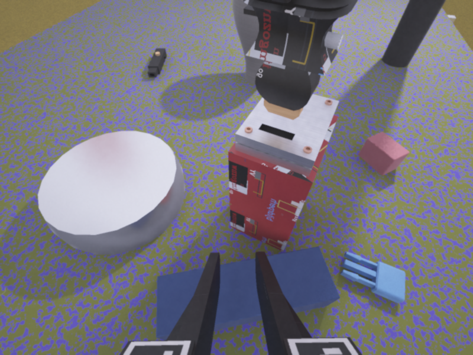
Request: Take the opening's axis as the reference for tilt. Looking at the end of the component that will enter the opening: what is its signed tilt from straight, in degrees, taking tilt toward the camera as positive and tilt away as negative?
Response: -4.8°

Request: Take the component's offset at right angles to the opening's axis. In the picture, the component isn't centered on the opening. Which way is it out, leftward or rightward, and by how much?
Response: Rightward, 1.0 mm

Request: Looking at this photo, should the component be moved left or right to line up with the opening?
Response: It should be moved left.

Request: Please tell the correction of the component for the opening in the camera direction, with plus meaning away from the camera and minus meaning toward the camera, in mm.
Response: -4.2 mm

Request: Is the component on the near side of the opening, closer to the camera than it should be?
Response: No

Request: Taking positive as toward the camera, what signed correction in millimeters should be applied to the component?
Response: +4.2 mm
